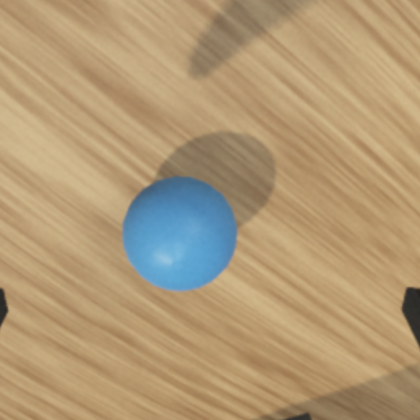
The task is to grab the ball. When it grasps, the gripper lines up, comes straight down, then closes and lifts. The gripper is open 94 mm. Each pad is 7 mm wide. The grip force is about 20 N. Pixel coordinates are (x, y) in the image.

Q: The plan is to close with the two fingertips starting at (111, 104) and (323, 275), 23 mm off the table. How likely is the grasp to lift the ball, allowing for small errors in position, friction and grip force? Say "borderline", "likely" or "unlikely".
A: unlikely
